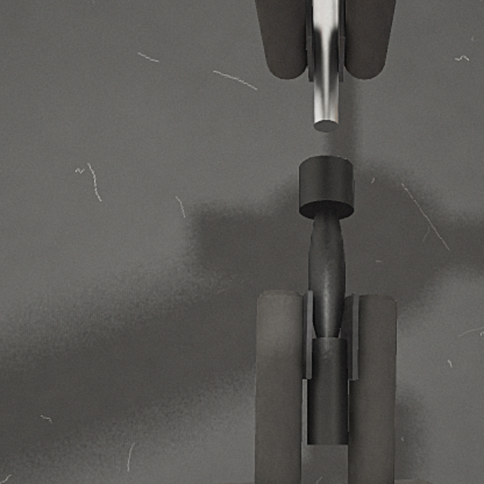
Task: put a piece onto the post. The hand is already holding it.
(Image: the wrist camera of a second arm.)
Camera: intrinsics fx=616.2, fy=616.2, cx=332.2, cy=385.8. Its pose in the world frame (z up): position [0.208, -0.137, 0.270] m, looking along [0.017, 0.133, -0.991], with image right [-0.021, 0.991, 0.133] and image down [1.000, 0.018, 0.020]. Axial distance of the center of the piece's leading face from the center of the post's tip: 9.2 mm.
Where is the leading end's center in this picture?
[326, 167]

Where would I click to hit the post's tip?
[326, 126]

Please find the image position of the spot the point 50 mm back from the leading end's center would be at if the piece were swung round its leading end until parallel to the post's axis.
[327, 400]

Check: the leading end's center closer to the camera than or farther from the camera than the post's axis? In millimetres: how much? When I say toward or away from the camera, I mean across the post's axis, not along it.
0.0 mm

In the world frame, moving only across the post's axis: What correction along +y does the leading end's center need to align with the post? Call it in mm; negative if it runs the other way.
0.0

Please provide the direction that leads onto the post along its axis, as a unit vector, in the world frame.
[-0.99, -0.01, -0.11]

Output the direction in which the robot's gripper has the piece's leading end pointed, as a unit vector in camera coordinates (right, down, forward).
[-0.01, -1.00, 0.09]

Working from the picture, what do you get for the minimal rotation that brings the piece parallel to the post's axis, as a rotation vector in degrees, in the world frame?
[0, 0, 0]

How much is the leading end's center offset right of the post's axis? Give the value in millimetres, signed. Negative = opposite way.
0.0
